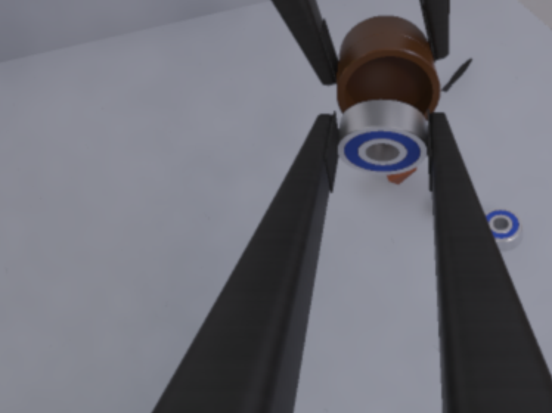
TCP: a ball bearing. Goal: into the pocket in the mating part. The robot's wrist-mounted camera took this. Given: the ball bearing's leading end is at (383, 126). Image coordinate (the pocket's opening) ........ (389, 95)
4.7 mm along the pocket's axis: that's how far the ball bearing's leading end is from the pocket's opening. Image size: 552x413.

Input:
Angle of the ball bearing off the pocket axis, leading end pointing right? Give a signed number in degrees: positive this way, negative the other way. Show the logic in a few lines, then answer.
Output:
Leading end at (383, 126)
10 mm back along its center line: (382, 153)
If it were straight, that would be at (384, 146)
The difference has a component of 3.3 px left
At about 3.31 px/mm, that's 3.3 / 3.31 = 1.0 mm
Its tail end leans asin(1.0 / 10) = 6° that way, so its leading end points right
Answer: 6
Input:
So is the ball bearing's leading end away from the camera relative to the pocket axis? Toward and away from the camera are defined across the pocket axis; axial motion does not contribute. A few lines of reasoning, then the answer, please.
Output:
Leading end at (383, 126), pocket at (389, 95)
Gap along the axis ≈ 4.7 mm
Pushed straight in, it lands at (382, 117)
Its miss has a component of 22.2 px away from the camera
Scale that way ≈ 2.56 px/mm
Offset = 22.2 / 2.56 = 8.7 mm
Answer: Yes
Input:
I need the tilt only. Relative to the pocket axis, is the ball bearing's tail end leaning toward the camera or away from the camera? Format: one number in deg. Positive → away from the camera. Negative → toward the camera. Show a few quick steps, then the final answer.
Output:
If it were straight, the ball bearing would be seen about 37° from end-on
It's seen about 55° from end-on
Its tail end leans 55 - 37 = 18° away from the camera, so its leading end points toward the camera
Answer: 18
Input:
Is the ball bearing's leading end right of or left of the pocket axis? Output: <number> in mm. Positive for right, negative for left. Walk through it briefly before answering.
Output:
Leading end at (383, 126), pocket at (389, 95)
Gap along the axis ≈ 4.7 mm
Pushed straight in, it lands at (382, 117)
Its miss has a component of 8.4 px left
Scale that way ≈ 3.1 px/mm
Offset = 8.4 / 3.1 = 2.7 mm
Answer: -2.7
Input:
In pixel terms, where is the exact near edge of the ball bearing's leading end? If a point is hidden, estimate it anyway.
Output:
(379, 100)
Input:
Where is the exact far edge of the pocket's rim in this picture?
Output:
(392, 130)
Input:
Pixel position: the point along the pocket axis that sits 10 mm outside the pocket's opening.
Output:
(391, 113)
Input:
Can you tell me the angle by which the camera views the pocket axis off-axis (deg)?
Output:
33°
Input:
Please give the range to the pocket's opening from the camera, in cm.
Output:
15.0 cm
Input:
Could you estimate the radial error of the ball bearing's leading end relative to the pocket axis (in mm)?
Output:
9.1 mm
